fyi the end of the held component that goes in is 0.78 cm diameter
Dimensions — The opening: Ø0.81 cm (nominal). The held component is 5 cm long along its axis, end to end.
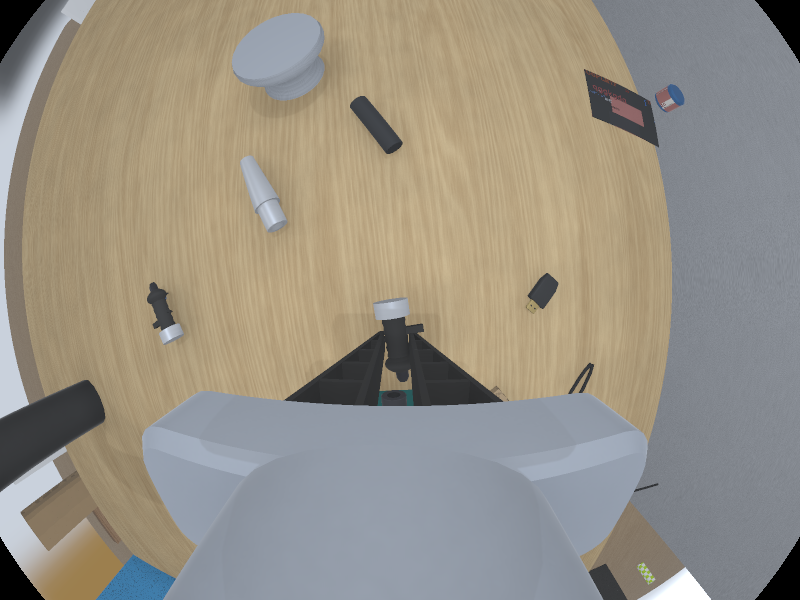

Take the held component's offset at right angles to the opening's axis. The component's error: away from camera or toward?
Away from the camera.
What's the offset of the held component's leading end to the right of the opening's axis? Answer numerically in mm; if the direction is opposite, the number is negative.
7
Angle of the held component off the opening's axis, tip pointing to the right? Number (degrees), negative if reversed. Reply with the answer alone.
6
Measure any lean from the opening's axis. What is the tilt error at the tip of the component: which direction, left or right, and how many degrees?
Right, 6°
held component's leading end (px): (403, 380)
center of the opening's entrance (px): (393, 394)
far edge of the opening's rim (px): (393, 392)
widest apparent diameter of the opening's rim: 13 px
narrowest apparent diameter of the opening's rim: 6 px
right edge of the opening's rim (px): (400, 394)
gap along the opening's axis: 6 mm
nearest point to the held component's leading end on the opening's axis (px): (393, 385)
